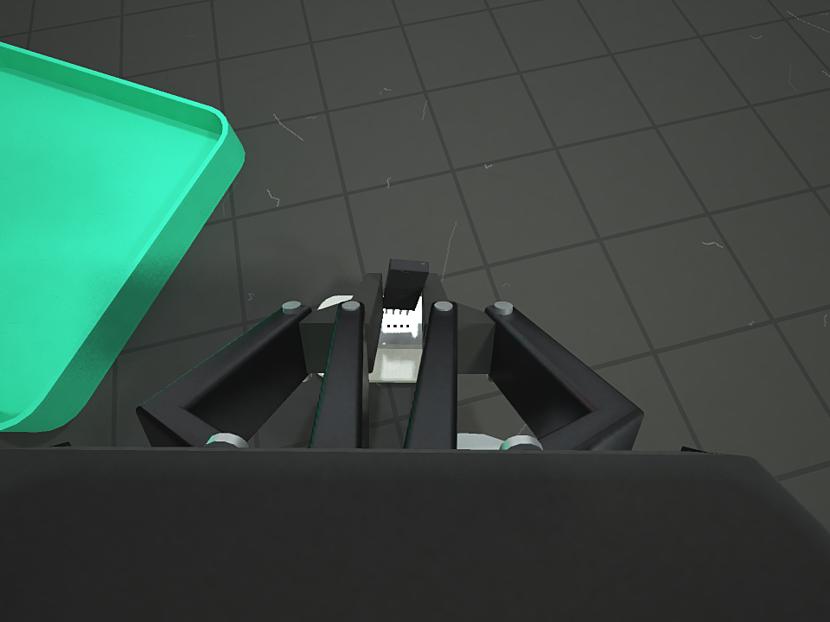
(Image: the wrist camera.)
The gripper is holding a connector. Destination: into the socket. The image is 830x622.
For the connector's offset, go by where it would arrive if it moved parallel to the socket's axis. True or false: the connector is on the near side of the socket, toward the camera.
False

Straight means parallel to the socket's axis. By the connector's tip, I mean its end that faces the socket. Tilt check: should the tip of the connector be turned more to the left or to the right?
right

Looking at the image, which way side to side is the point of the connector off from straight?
Left

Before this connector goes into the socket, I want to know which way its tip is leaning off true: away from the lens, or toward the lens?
Toward the lens

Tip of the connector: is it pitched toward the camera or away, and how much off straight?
Toward, 4.8°
